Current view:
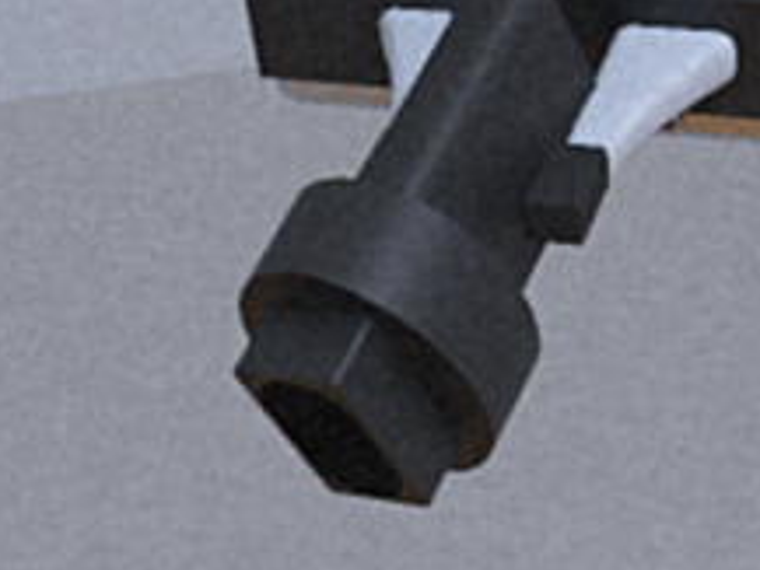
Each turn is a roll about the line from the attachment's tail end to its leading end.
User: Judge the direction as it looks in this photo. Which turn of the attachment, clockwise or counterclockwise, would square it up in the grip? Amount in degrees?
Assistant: 16 deg clockwise

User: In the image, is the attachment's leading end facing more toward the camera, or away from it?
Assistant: toward

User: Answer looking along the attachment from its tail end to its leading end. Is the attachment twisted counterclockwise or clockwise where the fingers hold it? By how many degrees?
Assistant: 16 deg clockwise
